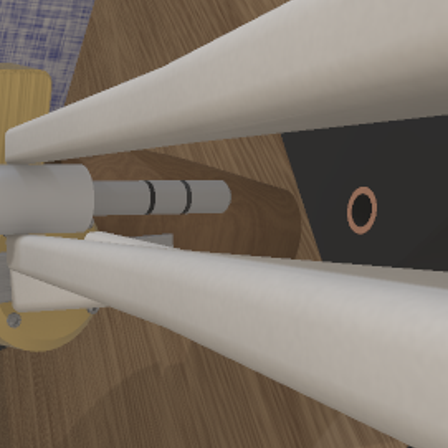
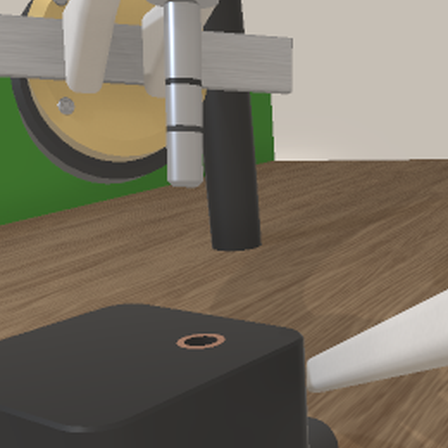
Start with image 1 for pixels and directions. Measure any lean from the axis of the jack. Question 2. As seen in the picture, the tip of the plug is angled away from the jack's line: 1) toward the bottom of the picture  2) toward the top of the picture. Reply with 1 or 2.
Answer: 2
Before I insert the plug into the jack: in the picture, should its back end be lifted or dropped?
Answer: Lifted
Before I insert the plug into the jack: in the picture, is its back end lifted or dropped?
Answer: Dropped
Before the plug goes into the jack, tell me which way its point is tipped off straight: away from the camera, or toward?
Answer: Away
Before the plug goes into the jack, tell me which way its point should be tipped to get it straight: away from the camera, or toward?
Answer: Toward
